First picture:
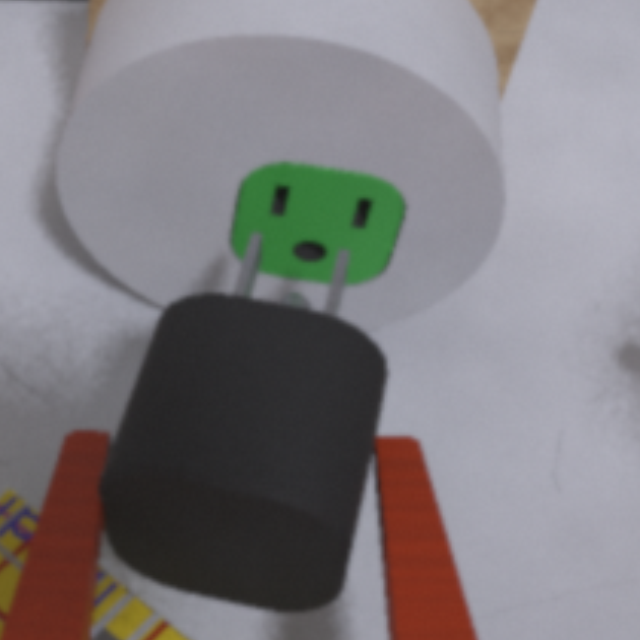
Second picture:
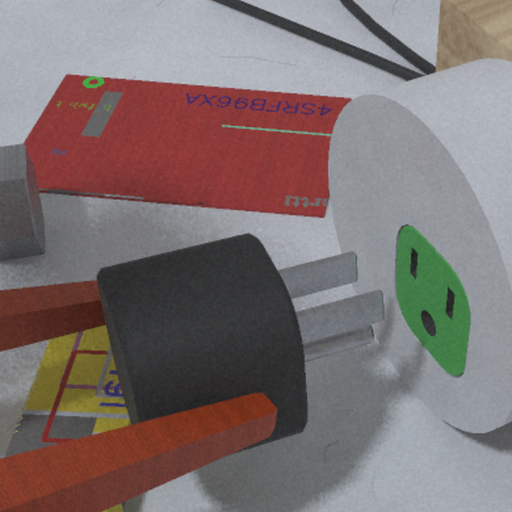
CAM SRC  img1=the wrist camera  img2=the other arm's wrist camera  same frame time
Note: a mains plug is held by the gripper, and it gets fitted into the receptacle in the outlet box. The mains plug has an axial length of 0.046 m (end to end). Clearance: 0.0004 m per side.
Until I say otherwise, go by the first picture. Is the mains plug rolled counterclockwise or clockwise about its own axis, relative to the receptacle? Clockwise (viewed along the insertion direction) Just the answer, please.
Counterclockwise
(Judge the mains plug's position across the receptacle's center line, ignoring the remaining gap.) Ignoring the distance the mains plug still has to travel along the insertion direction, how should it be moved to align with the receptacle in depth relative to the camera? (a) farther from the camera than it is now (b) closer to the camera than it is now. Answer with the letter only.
a
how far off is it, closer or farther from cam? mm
closer, 3.2 mm
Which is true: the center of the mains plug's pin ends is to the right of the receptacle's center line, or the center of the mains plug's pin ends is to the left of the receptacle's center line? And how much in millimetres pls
Left, 1.9 mm
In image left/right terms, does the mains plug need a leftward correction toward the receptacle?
No
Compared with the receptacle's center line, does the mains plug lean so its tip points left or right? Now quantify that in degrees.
Right, 7.7°
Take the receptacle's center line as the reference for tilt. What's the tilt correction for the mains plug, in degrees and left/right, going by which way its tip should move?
7.7° left
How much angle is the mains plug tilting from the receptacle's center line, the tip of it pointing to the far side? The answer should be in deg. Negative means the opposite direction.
1.5
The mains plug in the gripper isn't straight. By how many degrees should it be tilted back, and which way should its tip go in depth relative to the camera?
1.5°, tip toward the camera
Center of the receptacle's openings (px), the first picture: (315, 228)
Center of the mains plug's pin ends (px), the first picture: (298, 276)
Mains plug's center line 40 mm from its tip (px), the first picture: (232, 507)
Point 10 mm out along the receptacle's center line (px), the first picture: (311, 278)
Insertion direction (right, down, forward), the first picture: [0.09, -0.65, 0.76]
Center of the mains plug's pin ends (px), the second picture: (369, 306)
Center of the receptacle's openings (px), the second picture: (430, 302)
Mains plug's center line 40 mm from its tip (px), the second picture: (158, 364)
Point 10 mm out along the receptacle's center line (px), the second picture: (385, 320)
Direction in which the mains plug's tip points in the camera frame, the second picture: [0.91, -0.24, 0.33]
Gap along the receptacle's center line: 12.3 mm
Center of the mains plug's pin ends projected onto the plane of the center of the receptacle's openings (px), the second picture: (424, 284)
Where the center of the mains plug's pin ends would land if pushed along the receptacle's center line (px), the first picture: (304, 213)
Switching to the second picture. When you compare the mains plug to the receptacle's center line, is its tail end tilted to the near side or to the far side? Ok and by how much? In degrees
Far side, 4.5°
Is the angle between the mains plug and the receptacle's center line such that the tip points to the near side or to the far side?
Near side
